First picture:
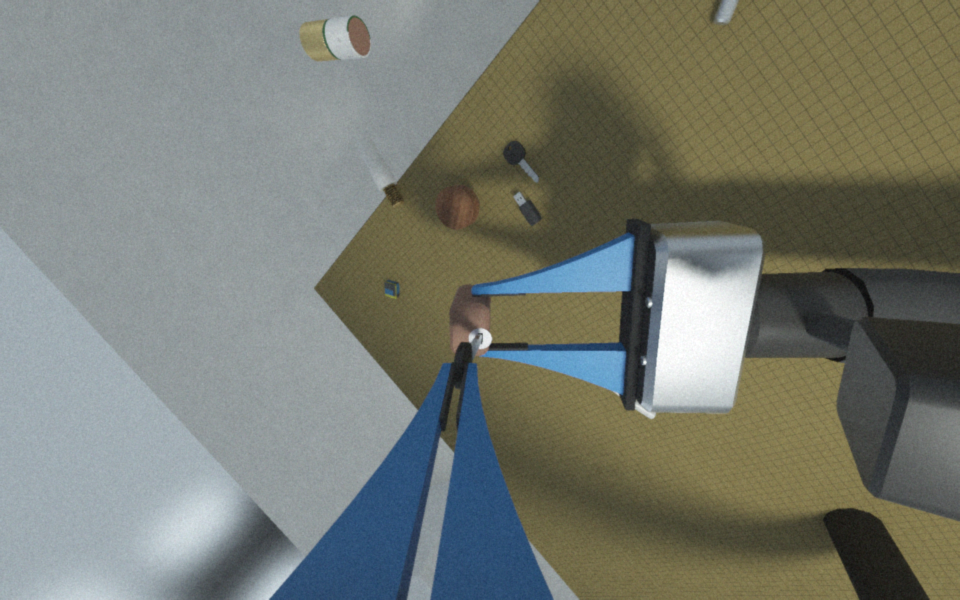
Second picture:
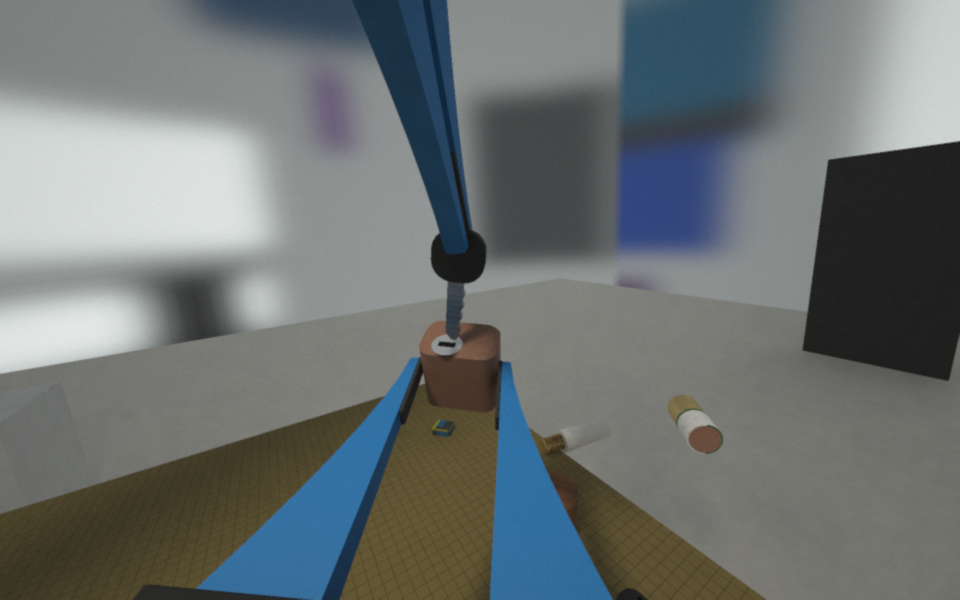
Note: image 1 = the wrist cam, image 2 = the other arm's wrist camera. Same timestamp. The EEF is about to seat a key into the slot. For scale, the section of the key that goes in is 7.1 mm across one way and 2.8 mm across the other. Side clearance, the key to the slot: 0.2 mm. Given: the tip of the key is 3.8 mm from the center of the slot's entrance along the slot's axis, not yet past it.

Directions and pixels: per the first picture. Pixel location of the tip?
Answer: [479, 336]
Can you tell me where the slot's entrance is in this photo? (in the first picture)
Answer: [480, 338]
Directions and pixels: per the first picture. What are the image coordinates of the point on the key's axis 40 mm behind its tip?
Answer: [461, 369]
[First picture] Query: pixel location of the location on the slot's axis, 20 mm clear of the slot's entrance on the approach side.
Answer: [478, 356]
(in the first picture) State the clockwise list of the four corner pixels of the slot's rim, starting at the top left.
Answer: [477, 332], [482, 333], [482, 344], [477, 344]
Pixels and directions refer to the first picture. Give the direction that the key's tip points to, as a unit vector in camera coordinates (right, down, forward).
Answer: [0.18, -0.25, 0.95]
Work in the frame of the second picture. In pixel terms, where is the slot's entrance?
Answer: [446, 344]
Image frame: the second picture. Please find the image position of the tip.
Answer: [454, 338]
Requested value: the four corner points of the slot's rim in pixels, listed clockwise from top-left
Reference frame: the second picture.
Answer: [439, 341], [456, 342], [454, 347], [437, 346]
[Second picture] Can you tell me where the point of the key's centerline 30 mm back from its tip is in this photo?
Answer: [457, 270]
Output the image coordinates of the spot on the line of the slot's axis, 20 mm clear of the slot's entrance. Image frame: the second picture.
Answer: [442, 305]
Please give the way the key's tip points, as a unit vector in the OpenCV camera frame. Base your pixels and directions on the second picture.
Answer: [-0.09, 0.90, 0.42]
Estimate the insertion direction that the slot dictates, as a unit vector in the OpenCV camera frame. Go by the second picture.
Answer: [0.01, 0.84, 0.54]
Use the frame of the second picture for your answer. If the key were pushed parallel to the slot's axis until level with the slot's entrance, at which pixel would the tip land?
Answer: [454, 344]
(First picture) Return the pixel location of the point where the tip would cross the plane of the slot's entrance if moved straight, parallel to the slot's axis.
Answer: [479, 333]
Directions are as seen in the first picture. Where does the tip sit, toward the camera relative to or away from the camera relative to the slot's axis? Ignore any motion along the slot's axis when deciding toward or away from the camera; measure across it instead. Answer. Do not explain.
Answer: Toward
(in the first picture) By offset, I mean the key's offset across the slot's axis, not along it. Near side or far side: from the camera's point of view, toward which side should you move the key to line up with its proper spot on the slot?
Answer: Far side
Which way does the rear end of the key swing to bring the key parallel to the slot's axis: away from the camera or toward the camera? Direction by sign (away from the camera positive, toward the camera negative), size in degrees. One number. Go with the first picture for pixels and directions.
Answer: 4
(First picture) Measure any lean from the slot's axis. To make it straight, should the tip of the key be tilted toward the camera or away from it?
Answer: The tip should be tilted 4° toward the camera.
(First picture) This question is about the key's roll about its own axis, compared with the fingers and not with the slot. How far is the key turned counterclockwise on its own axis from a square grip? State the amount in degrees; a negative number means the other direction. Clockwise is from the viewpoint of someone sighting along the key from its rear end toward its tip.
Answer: 0
